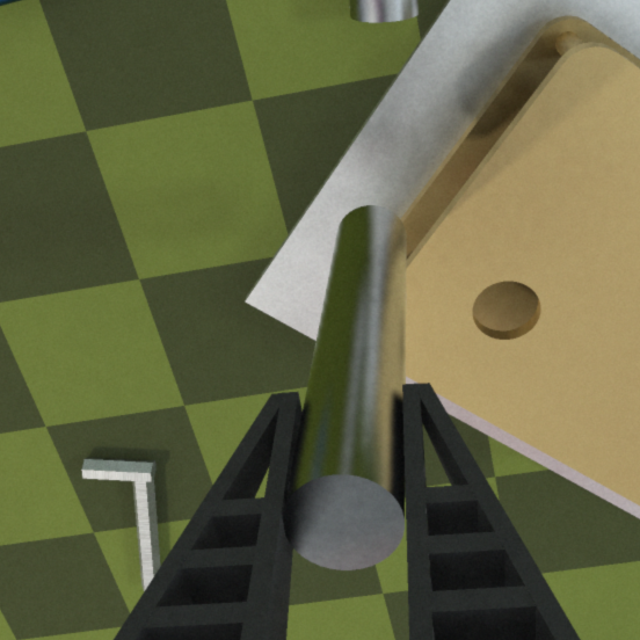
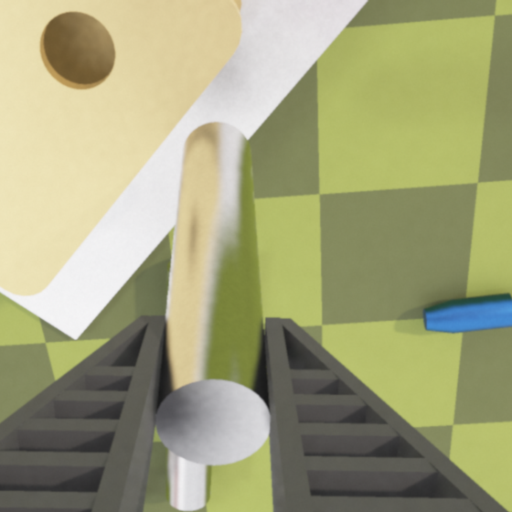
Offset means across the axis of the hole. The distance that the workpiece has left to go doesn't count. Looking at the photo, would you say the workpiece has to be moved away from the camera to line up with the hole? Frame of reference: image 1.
Yes

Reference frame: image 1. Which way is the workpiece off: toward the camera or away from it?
Toward the camera, 20.5 mm.

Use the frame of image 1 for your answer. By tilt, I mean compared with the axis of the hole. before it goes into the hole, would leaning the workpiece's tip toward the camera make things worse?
no

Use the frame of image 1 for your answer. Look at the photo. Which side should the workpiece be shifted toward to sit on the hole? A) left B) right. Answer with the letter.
B

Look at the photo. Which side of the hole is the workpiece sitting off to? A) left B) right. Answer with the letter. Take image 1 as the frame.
A

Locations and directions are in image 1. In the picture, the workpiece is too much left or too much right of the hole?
Too much left
